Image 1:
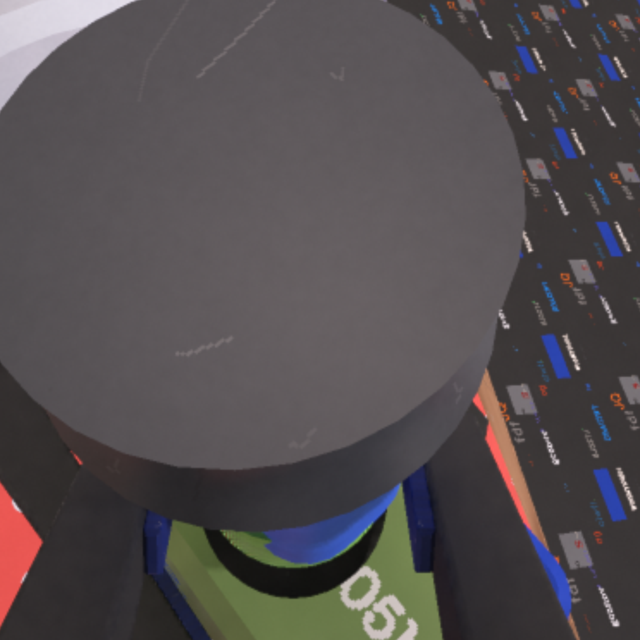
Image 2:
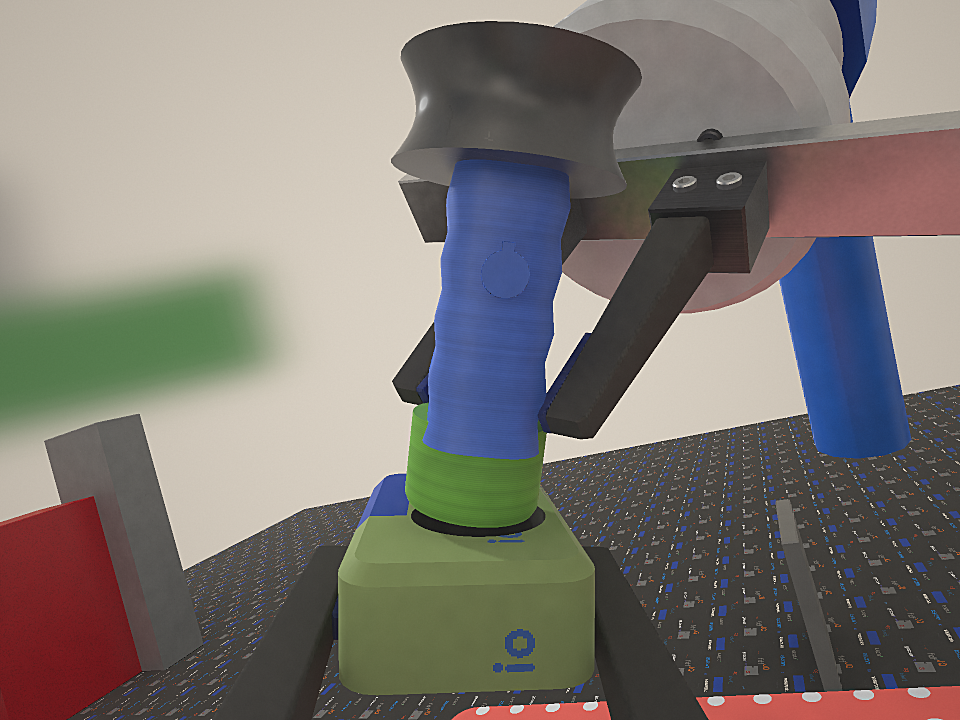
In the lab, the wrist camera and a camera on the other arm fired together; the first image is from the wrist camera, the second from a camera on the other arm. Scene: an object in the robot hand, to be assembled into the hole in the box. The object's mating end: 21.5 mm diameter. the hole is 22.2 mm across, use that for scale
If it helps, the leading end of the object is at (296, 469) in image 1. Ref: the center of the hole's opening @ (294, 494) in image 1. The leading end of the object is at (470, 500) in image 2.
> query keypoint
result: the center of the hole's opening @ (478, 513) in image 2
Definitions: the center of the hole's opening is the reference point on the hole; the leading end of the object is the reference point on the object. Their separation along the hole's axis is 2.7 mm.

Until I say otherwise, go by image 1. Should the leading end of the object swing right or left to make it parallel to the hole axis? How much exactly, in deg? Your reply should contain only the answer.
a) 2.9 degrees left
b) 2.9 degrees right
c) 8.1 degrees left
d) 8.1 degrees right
c
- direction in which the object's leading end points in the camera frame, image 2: [-0.11, 0.99, 0.12]
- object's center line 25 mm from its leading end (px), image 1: (283, 397)
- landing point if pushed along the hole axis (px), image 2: (470, 516)
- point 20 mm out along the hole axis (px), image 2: (478, 392)
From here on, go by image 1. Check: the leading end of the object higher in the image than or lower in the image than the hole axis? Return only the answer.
higher
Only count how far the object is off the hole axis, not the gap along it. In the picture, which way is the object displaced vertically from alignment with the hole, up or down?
Up
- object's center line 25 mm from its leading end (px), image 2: (488, 348)
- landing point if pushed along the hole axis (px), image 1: (294, 475)
